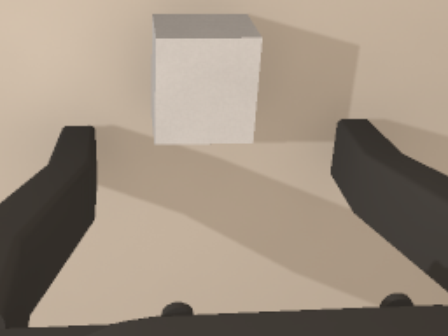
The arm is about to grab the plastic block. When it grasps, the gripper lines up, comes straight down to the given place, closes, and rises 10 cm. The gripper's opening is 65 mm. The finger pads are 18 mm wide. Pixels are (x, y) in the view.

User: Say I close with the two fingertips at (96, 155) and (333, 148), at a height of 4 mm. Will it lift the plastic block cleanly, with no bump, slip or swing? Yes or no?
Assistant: No
